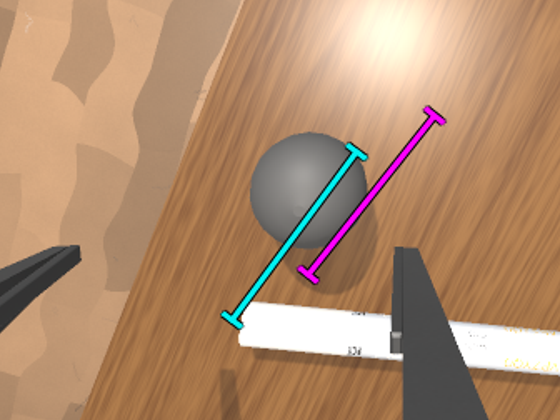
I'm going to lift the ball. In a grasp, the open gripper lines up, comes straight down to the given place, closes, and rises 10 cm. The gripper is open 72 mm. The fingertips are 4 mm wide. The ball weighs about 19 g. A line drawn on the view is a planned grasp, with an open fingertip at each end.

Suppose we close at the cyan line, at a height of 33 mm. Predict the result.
It slips out of the fingers as they lift.
